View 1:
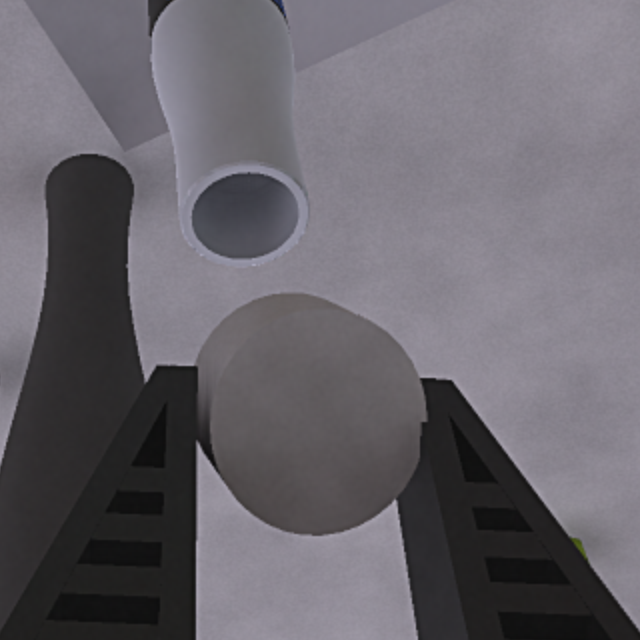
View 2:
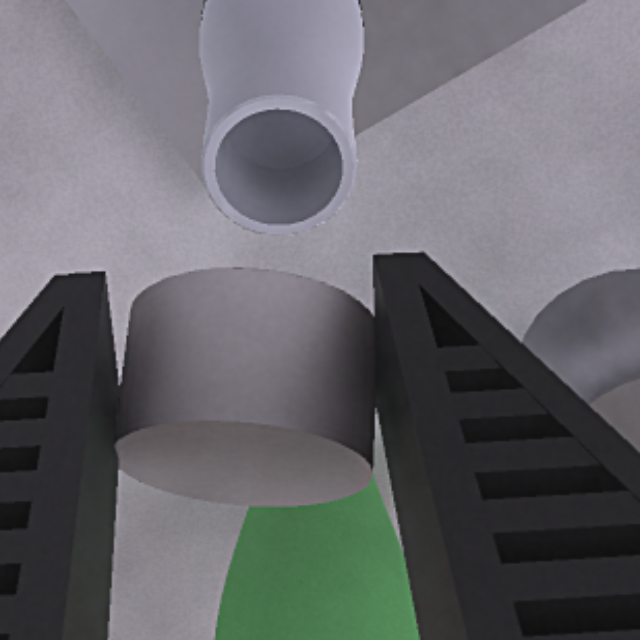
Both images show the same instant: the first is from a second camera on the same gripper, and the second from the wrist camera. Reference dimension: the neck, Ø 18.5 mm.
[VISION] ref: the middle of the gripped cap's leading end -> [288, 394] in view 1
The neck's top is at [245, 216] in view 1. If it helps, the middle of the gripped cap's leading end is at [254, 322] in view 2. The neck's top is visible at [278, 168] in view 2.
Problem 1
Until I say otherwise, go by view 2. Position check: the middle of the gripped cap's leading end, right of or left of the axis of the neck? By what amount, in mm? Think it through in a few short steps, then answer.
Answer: Leading end at [254, 322], neck at [278, 168]
Gap along the axis ≈ 34.3 mm
Pushed straight on, it lands at [261, 168]
Its miss has a component of 17.3 px left
Scale that way ≈ 8.48 px/mm
Offset = 17.3 / 8.48 = 2.0 mm
So: left, 2.0 mm
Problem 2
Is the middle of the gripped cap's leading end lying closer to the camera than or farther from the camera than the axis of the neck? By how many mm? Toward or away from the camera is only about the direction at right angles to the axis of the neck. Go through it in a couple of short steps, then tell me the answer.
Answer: View 2: leading end at [254, 322], neck at [278, 168]
View 1: leading end at [288, 394], neck at [245, 216]
Let g be the gap along the axis, d the offset away from view 2's camera, and s the offset to the right in view 2
s ≈ -2.0 mm
In view 2 it looks 14.8 mm out along the axis: 0.43 g + 0.9 d + 0.01 s = 14.8
In view 1 it looks 21.2 mm out along the axis: 0.61 g - 0.76 d - 0.21 s = 21.2
Solving: g = 34.2 mm, d = 0.1 mm
So: farther, 0.1 mm
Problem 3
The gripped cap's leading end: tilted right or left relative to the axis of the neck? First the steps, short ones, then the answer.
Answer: Leading end at [254, 322]
10 mm back along its center line: [245, 421]
If it were straight, that would be at [251, 382]
The difference has a component of 4.7 px left
At about 11.01 px/mm, that's 4.7 / 11.01 = 0.4 mm
Its tail end leans asin(0.4 / 10) = 2° that way, so its leading end points right
So: right
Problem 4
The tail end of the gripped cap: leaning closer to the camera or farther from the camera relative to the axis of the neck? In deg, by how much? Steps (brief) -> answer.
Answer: If it were straight, the gripped cap would be seen about 32° from end-on
It's seen about 66° from end-on
Its tail end leans 66 - 32 = 34° farther from the camera, so its leading end points closer to the camera
So: farther, 34 degrees
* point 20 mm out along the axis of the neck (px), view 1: [259, 312]
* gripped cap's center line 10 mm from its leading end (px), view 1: [309, 412]
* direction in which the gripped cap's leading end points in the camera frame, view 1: [-0.18, 0.05, 0.98]
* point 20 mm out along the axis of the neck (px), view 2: [277, 250]
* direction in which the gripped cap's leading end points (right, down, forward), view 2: [0.08, -0.89, 0.45]
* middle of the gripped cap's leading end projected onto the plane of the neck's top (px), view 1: [259, 217]
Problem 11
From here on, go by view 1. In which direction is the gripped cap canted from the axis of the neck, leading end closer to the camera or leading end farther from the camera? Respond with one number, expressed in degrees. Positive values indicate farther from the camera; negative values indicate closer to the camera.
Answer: 32
